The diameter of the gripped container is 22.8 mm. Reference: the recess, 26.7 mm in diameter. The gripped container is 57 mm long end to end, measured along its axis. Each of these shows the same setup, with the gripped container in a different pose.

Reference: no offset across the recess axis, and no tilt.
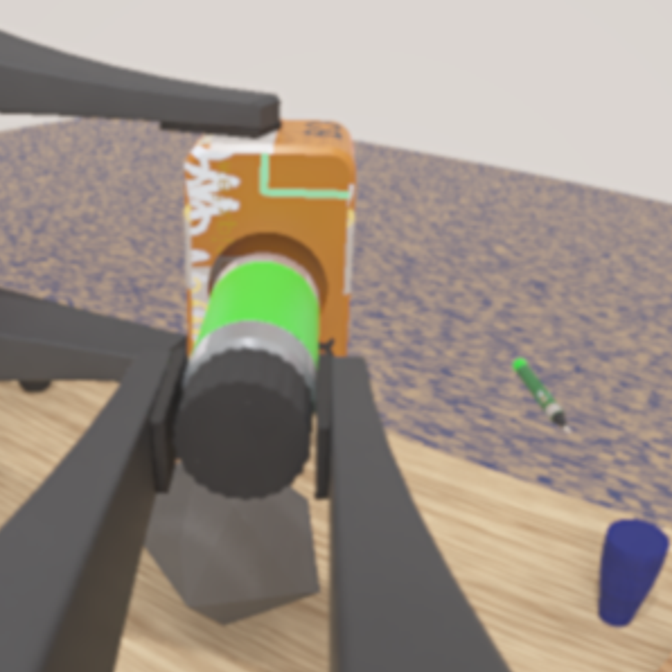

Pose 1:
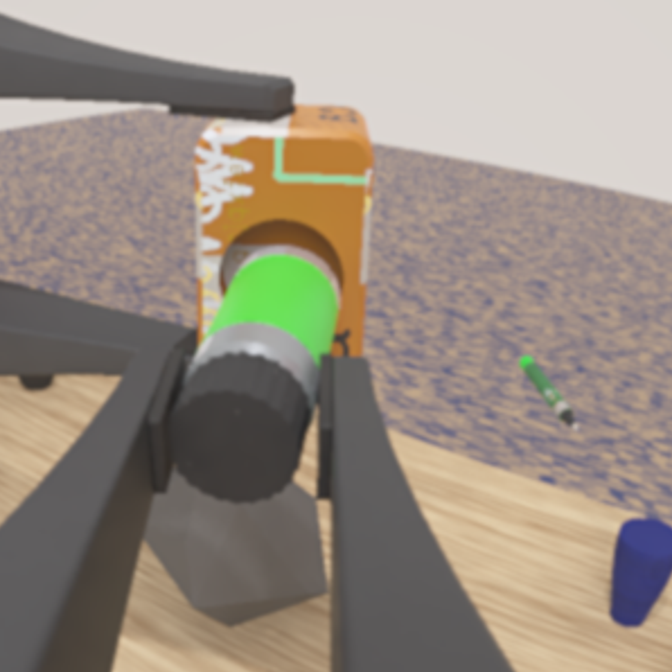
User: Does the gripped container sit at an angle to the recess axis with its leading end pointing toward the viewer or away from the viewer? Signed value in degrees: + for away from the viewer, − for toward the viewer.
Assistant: -4
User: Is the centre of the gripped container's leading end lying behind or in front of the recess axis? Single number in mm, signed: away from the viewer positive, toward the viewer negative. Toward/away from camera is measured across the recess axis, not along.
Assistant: 2
